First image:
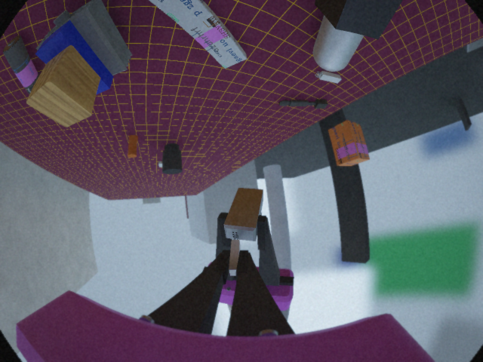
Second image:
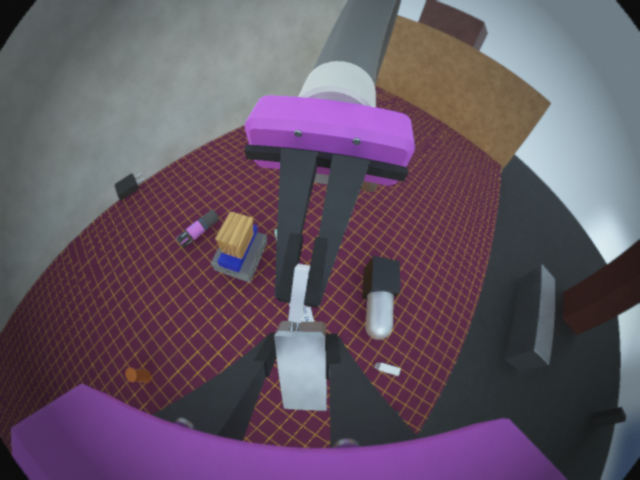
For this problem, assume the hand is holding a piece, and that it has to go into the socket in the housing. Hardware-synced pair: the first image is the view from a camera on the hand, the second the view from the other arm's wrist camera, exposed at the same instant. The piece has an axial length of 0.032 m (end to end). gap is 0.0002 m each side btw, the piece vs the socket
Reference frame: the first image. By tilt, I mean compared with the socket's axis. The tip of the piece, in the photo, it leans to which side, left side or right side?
left
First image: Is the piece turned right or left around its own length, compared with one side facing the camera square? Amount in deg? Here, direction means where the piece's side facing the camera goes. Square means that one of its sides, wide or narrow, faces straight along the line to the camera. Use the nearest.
Unclear from this view: probably between 36° left and 12° right. I'd look again from closer, or from another side.
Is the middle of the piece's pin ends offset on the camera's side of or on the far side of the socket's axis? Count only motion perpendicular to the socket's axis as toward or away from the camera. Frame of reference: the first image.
Far side
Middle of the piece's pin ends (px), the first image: [236, 237]
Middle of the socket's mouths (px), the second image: [293, 326]
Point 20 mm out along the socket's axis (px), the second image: [291, 289]
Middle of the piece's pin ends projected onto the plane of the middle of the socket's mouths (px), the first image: [236, 237]
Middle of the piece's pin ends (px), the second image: [294, 328]
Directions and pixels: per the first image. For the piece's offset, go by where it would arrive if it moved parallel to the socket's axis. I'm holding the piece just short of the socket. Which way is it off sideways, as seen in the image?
Right.
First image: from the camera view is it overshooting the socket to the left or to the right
to the right
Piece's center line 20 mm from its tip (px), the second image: [299, 291]
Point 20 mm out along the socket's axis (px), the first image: [228, 255]
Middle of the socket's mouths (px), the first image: [235, 234]
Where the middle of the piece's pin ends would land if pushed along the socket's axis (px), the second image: [294, 329]
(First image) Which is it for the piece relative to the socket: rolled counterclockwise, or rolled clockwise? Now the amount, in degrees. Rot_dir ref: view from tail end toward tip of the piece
Hard to tell from this view: probably between 11° clockwise and 23° counterclockwise. A closer look or another angle would help.
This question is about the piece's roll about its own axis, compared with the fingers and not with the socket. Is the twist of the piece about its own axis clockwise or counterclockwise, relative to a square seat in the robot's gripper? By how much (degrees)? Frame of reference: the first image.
Can't tell exactly from this view: probably between 11° clockwise and 23° counterclockwise. A closer look or another angle would help.
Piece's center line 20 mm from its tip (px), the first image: [235, 258]
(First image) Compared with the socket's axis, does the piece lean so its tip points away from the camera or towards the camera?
Away
